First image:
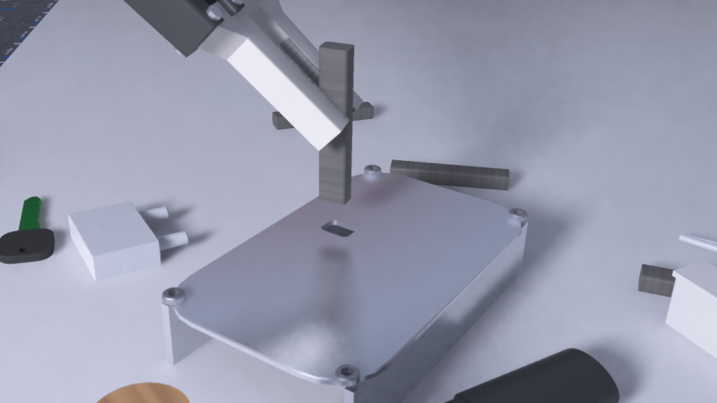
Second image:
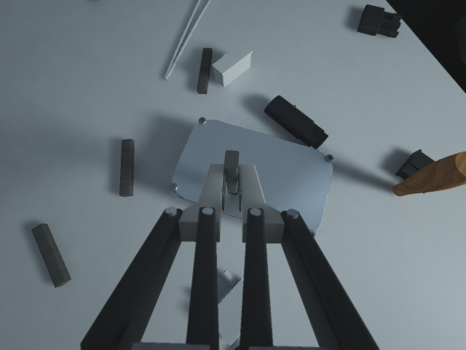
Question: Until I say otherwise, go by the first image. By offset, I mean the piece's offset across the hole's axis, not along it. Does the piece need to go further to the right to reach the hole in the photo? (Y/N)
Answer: Y
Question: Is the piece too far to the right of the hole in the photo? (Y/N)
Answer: N
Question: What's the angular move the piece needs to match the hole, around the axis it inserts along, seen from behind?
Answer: 14 degrees clockwise
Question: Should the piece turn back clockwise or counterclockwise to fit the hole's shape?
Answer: clockwise
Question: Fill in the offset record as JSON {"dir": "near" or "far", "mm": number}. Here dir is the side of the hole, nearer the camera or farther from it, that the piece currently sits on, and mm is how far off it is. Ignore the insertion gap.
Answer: {"dir": "far", "mm": 1.3}
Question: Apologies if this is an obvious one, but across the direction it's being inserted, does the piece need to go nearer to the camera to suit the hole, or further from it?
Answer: nearer
